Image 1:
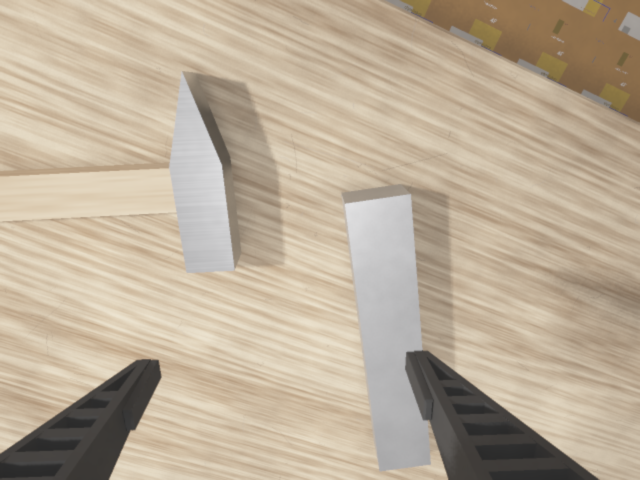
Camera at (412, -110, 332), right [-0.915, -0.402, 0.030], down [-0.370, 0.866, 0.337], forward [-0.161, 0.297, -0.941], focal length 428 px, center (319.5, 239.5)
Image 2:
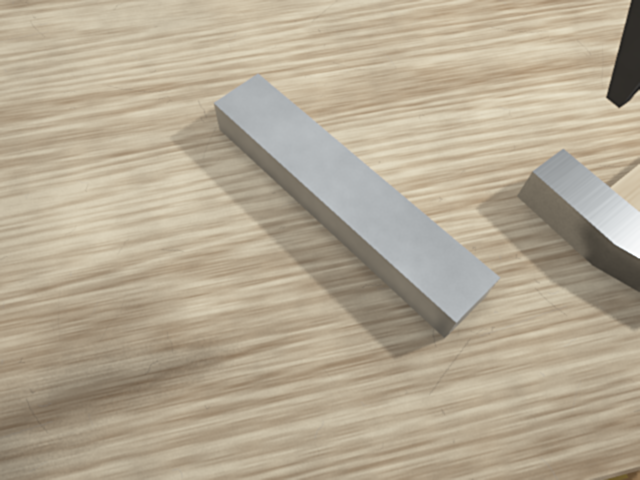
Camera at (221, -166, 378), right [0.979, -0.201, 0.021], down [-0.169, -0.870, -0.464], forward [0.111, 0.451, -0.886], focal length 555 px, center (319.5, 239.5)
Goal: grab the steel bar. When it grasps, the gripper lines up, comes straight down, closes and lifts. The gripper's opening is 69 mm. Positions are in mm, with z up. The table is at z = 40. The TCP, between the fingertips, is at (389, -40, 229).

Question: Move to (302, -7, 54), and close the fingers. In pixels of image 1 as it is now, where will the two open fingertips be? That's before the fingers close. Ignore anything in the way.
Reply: (342, 291) and (437, 288)

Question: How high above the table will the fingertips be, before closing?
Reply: 14 mm

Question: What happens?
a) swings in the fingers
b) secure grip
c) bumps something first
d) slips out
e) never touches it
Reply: a

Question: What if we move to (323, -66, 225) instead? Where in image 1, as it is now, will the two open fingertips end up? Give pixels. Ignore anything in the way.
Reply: (405, 360) and (632, 353)

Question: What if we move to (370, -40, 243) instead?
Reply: (214, 423) and (479, 413)

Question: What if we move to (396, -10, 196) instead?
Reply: (146, 367) and (331, 361)

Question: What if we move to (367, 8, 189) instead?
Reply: (211, 414) and (378, 408)

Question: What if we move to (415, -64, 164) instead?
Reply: (168, 197) and (340, 193)

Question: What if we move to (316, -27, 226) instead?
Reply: (370, 463) and (579, 455)

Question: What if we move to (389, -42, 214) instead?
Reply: (178, 332) and (398, 325)
